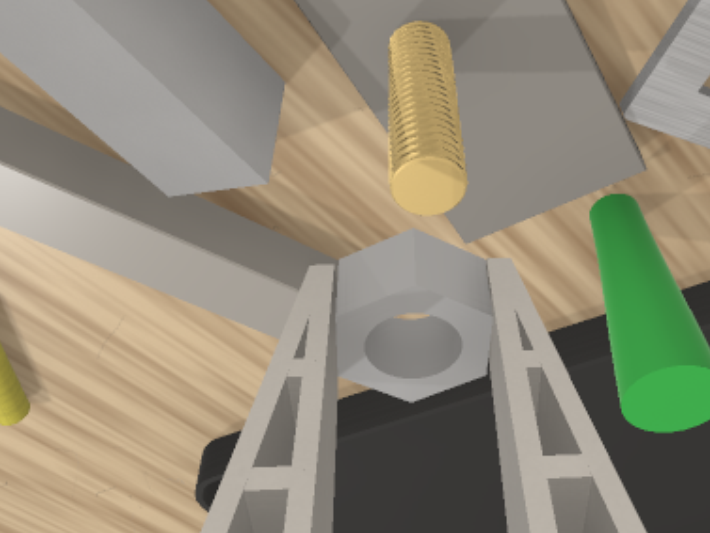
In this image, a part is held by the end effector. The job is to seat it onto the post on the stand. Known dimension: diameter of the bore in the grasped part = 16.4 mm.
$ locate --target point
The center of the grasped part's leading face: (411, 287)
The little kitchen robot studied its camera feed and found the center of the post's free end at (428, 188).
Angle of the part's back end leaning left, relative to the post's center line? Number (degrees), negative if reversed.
0
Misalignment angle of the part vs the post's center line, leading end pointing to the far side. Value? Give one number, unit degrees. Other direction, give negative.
0
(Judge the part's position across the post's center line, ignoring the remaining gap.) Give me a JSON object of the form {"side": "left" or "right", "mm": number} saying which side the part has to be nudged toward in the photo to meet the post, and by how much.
{"side": "right", "mm": 4.2}
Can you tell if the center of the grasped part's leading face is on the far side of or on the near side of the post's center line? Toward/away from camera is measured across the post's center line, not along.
far side
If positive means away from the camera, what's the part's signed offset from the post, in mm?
+3.4 mm
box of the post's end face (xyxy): [392, 159, 464, 215]
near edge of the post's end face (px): (427, 159)
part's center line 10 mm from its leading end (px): (412, 330)
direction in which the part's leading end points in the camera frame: [-0.03, -0.59, 0.81]
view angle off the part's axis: 46°
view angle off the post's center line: 40°
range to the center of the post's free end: 17.3 cm
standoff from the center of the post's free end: 23.6 mm
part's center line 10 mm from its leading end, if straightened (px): (412, 330)
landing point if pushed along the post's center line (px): (408, 202)
